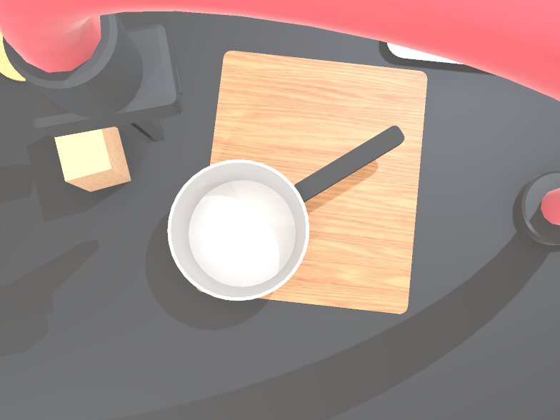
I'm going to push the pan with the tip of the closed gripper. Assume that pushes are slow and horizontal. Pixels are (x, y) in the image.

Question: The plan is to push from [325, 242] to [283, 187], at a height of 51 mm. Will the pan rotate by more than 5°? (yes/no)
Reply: yes
